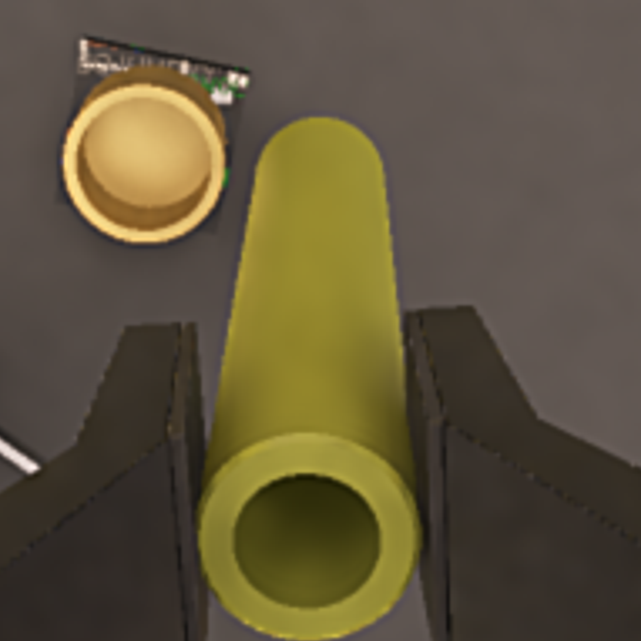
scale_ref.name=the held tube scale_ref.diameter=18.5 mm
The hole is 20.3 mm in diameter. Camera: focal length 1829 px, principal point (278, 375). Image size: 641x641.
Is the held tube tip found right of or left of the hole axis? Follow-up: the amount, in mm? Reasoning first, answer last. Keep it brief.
Tip at (320, 180), hole at (143, 165)
Gap along the axis ≈ 6.7 mm
Pushed straight in, it lands at (318, 169)
Its miss has a component of 174.7 px right
Scale that way ≈ 6.75 px/mm
Offset = 174.7 / 6.75 = 25.9 mm
Final answer: right, 25.9 mm
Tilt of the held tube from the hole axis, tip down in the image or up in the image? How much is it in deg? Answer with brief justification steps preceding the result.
Tip at (320, 180)
50 mm back along its center line: (316, 279)
If it were straight, that would be at (332, 278)
The difference has a component of 0.4 px down in the image
At about 8.05 px/mm, that's 0.4 / 8.05 = 0.0 mm
Its rear end leans asin(0.0 / 50) = 0° that way
Final answer: 0 deg
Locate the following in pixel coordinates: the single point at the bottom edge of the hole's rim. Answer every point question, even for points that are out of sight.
(145, 231)
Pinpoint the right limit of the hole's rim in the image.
(212, 165)
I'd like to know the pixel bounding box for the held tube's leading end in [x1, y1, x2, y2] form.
[256, 117, 383, 241]
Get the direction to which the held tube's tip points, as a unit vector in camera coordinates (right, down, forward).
[0.03, -0.34, 0.94]
